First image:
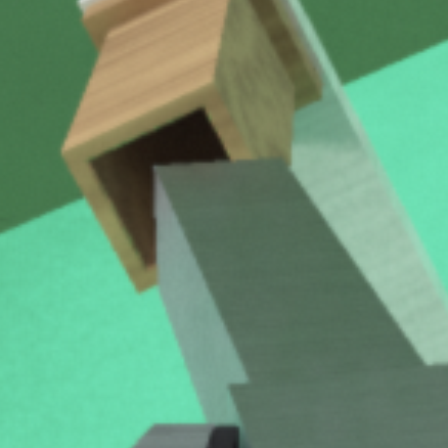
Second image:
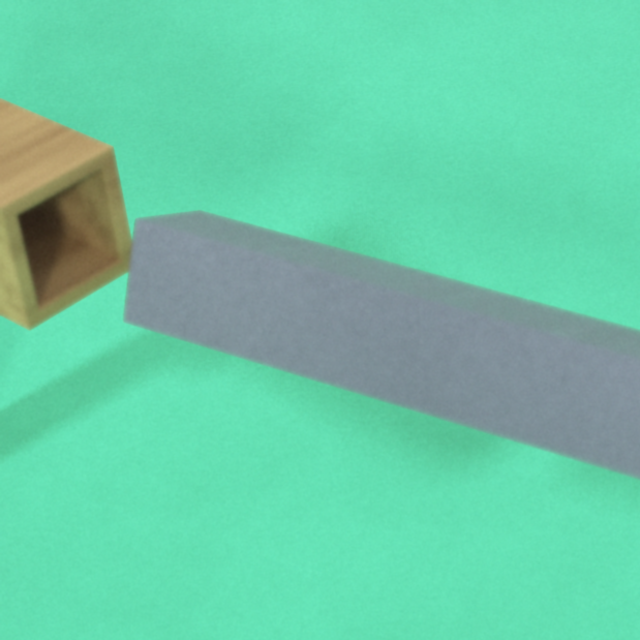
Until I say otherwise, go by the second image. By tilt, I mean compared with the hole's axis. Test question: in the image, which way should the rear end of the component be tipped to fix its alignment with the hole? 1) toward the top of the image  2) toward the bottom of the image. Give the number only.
2
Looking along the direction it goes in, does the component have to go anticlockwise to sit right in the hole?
Yes
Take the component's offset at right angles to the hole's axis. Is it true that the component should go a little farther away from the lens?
No
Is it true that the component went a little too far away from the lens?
Yes
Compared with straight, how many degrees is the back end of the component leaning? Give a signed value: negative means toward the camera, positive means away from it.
+8°
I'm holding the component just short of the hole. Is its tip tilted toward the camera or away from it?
Toward the camera.
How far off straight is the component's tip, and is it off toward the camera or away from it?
8°, toward the camera
